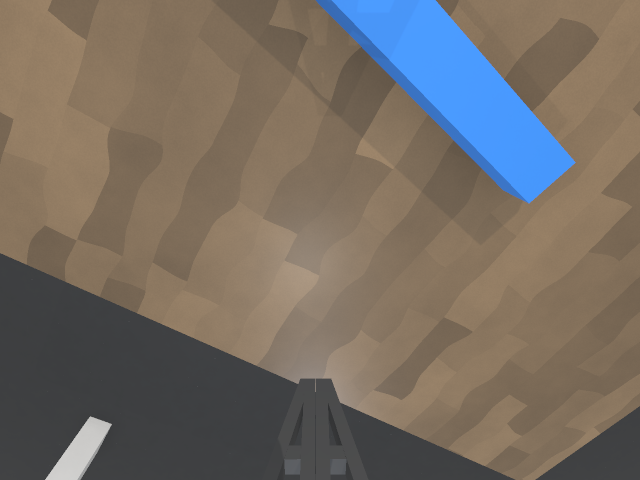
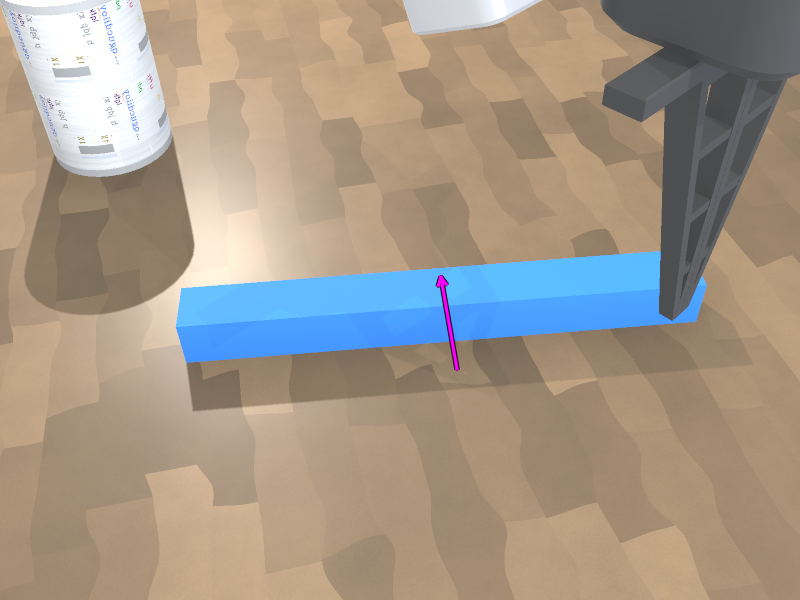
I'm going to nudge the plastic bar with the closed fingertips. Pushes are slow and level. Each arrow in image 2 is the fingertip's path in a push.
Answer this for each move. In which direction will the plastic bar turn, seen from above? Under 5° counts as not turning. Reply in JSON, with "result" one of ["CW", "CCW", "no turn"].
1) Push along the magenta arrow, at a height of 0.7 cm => {"result": "CCW"}
